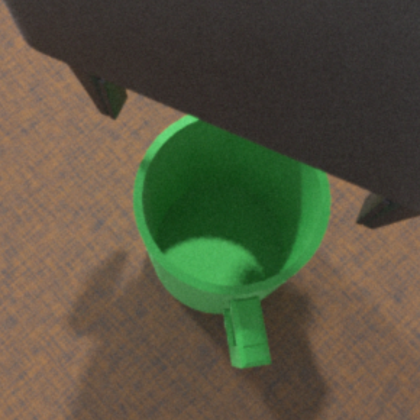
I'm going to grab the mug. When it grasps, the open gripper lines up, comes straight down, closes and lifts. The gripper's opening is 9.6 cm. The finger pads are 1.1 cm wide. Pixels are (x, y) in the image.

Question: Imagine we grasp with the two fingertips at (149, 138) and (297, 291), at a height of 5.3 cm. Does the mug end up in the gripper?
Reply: Yes.
